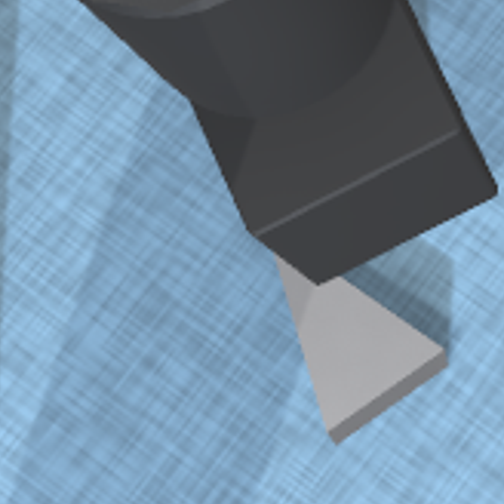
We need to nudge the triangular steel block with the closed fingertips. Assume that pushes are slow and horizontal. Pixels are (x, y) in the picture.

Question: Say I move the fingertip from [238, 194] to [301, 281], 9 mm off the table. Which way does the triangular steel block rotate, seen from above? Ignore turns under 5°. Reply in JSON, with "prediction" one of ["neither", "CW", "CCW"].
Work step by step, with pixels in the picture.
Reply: In the picture, it goes mostly down.
The center of mass is at [349, 343].
The push's line passes through the center of mass.
Pushing down, through the center of mass, slides it with almost no turn.
Answer: {"prediction": "neither"}
